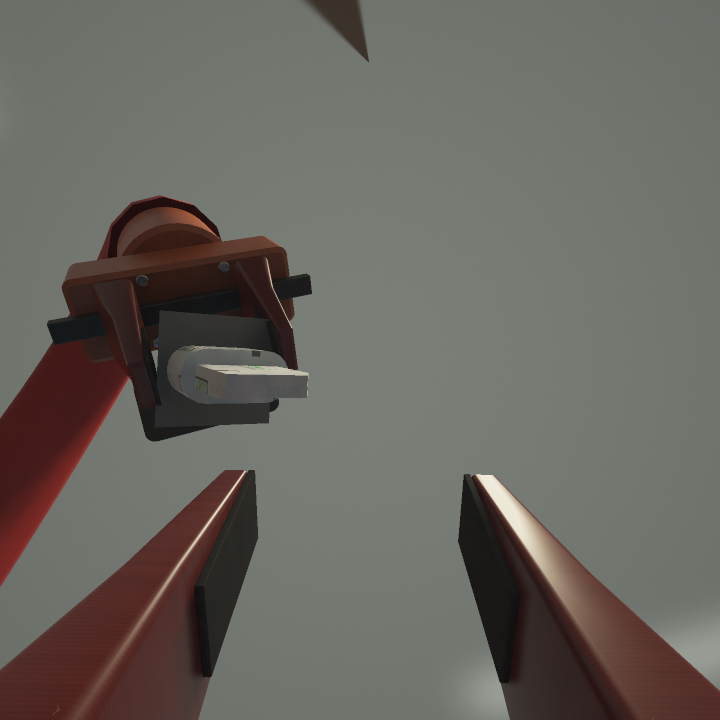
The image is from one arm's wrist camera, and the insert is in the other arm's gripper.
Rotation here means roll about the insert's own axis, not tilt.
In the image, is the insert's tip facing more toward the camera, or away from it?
toward
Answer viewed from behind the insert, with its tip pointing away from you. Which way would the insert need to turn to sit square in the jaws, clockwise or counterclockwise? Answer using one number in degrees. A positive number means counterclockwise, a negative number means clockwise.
-16
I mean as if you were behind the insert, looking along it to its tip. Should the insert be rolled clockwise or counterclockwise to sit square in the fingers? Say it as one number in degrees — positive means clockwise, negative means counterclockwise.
16
